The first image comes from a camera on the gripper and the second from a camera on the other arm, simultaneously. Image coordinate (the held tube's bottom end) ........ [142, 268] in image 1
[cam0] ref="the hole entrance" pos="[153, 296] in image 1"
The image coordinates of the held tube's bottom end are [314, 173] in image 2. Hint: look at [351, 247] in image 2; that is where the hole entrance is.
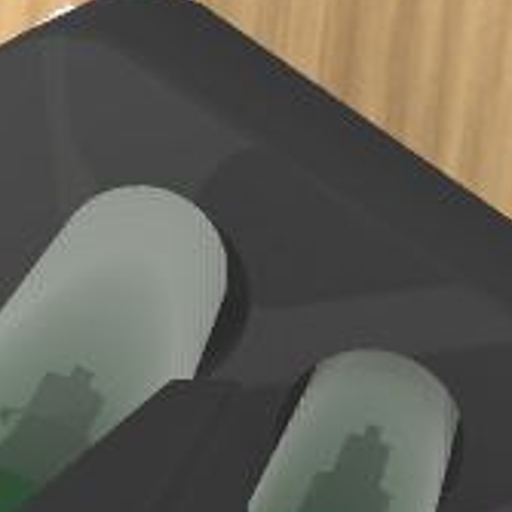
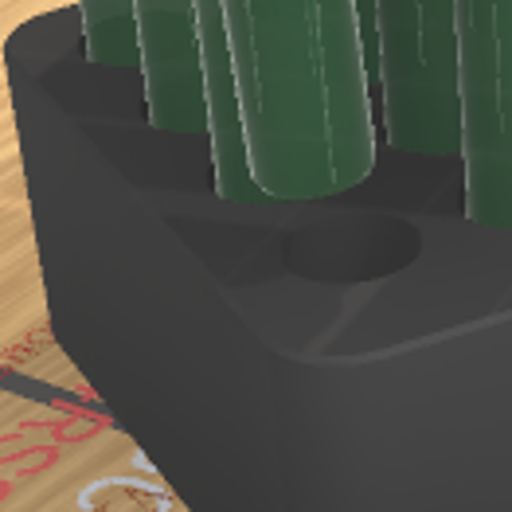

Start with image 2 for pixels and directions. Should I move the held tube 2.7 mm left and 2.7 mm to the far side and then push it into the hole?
No. That move goes the wrong way. Swing the held tube's rear end 3° right and 2° to the near side, pivoting on its tip. Shift the held tube 2.7 mm right and 2.7 mm to the far side. Then push it straight in.
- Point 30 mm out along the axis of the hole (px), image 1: [73, 389]
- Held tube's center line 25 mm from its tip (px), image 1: [98, 346]
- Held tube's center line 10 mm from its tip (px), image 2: [298, 68]
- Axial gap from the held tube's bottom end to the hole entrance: 9.2 mm
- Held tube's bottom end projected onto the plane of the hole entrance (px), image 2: [323, 264]
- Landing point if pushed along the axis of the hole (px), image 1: [163, 244]
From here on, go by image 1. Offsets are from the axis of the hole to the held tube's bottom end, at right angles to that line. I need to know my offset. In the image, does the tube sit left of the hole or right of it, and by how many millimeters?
Right of it, 0.8 mm
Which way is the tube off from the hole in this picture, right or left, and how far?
Right, 0.8 mm
